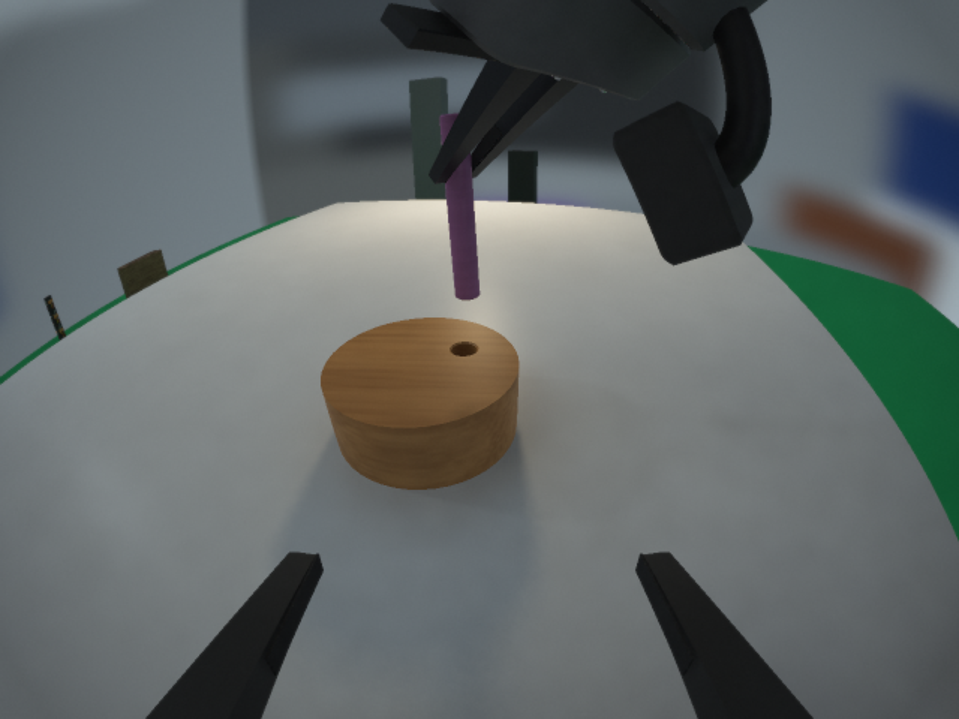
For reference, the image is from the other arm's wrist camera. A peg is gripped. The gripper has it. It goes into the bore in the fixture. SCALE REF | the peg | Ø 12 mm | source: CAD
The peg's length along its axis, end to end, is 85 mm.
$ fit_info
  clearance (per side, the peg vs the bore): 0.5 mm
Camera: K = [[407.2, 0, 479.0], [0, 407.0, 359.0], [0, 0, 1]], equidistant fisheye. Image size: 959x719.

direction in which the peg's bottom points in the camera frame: [0.06, 0.85, 0.53]
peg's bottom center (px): [467, 295]
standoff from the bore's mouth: 27.2 mm
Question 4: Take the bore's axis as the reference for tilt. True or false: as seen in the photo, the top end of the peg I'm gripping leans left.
True
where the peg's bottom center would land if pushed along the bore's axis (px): [469, 345]
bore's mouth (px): [464, 348]
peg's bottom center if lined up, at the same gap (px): [461, 298]
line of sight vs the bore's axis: 60°
